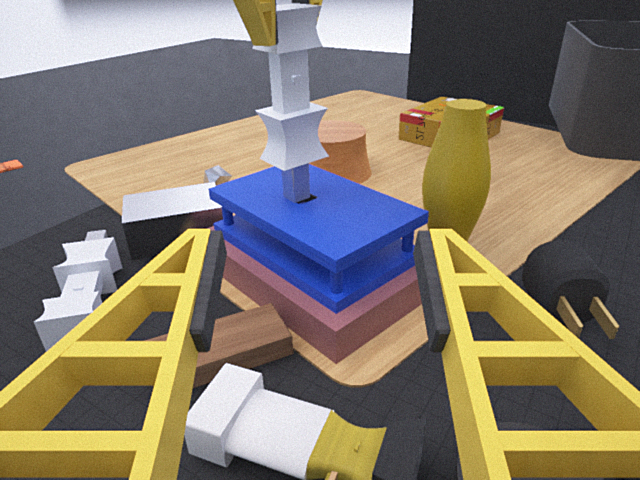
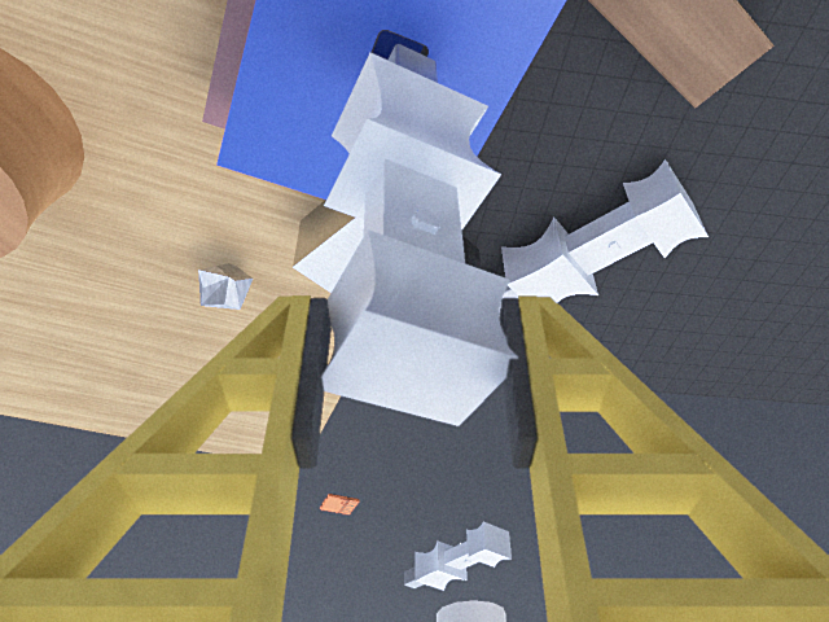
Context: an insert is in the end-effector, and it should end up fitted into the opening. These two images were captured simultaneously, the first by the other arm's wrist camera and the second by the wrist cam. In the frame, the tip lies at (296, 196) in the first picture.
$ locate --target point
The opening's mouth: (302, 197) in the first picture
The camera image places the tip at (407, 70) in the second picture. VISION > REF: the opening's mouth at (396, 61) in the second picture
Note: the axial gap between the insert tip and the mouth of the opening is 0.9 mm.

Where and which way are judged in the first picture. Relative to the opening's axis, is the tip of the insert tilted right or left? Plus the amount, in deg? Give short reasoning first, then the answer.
Tip at (296, 196)
50 mm back along its center line: (289, 82)
If it were straight, that would be at (290, 82)
The difference has a component of 1.1 px left
At about 2.54 px/mm, that's 1.1 / 2.54 = 0.4 mm
Its back end leans asin(0.4 / 50) = 0° that way
Final answer: 0°

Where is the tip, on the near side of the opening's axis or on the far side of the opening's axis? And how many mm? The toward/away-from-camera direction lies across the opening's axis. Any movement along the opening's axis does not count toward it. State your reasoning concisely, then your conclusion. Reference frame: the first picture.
The first picture: tip at (296, 196), opening at (302, 197)
The second picture: tip at (407, 70), opening at (396, 61)
Let g be the gap along the axis, d the offset away from the first picture's camera, and s the offset to the right in the first picture
s ≈ -2.4 mm
In the first picture it looks 0.3 mm out along the axis: 0.9 g + 0.43 d = 0.3
In the second picture it looks 2.3 mm across the axis (right is positive): -0.86 d - 0.51 s = 2.3
Solving: g = 0.9 mm, d = -1.3 mm
Final answer: 1.3 mm to the near side

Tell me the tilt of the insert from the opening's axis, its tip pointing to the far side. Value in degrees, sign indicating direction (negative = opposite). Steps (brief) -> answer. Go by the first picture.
If it were straight, the insert would be seen about 65° from end-on
It's seen about 64° from end-on
Its back end leans 65 - 64 = 1° to the near side, so its tip points to the far side
Final answer: 1

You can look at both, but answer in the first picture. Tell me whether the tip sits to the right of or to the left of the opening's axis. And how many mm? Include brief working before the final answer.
Tip at (296, 196), opening at (302, 197)
Gap along the axis ≈ 0.9 mm
Pushed straight in, it lands at (296, 198)
Its miss has a component of 5.3 px left
Scale that way ≈ 2.22 px/mm
Offset = 5.3 / 2.22 = 2.4 mm
Final answer: 2.4 mm left

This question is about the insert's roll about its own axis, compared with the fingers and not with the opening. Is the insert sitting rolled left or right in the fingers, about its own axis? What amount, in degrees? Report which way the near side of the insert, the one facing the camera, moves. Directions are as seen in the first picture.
26° left

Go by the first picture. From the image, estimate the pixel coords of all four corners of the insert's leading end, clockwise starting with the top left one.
(283, 196), (298, 191), (310, 197), (294, 203)

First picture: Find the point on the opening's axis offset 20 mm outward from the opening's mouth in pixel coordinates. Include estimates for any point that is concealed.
(300, 155)

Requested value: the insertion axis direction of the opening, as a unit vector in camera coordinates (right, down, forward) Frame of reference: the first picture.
[0.02, 0.86, 0.51]

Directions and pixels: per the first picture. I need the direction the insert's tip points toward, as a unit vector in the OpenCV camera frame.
[0.03, 0.85, 0.52]

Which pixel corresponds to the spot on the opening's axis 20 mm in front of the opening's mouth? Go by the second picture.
(395, 114)

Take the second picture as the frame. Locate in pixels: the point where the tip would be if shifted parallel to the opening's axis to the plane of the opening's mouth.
(407, 68)

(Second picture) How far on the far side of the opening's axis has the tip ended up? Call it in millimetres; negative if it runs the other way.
1.5

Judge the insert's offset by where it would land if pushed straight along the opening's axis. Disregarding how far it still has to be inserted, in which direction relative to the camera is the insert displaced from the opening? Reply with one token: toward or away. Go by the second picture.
away
